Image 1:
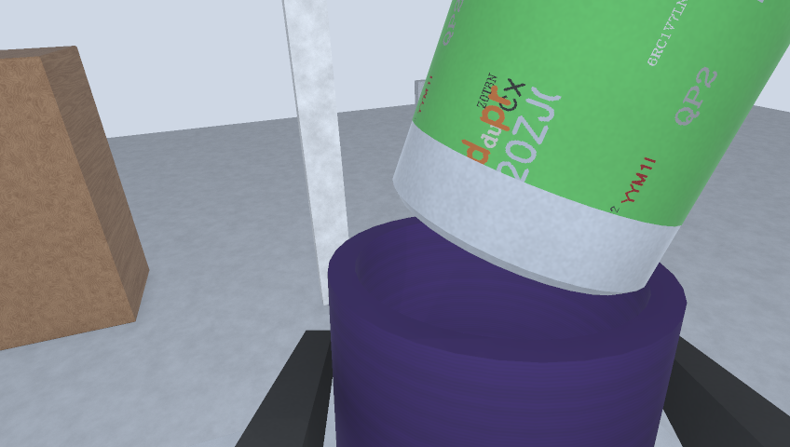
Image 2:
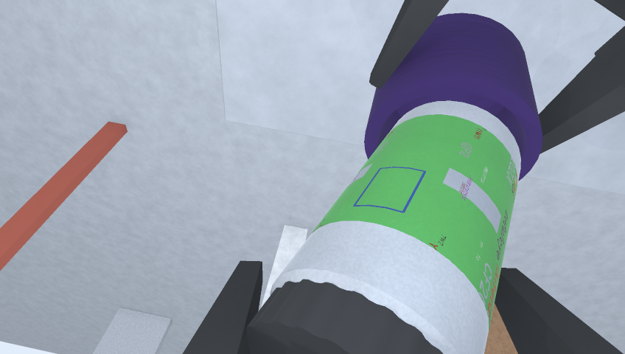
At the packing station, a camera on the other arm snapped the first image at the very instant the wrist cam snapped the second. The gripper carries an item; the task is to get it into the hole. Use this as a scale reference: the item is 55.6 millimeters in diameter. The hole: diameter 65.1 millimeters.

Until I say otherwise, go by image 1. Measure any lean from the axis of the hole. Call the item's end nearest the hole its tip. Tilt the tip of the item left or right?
Right
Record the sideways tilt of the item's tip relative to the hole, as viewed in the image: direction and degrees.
Left, 18°
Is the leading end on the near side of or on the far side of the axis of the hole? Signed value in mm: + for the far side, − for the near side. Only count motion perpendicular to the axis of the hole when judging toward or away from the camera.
-4.2
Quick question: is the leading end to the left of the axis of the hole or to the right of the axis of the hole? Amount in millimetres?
3.2 mm right
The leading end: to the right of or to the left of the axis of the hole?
Right
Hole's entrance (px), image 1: (494, 261)
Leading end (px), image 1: (511, 226)
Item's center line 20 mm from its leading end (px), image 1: (550, 139)
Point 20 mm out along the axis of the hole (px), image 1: (500, 178)
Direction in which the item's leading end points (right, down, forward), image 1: [-0.31, 0.88, 0.35]
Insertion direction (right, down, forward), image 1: [0.00, 0.95, 0.32]
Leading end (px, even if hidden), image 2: (449, 158)
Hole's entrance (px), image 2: (446, 150)
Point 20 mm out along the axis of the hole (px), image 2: (445, 181)
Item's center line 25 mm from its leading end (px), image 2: (434, 190)
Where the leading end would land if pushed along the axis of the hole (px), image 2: (449, 142)
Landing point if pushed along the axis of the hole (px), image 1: (507, 270)
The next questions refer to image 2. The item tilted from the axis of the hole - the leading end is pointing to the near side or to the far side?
Far side
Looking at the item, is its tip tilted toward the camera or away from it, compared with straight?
away
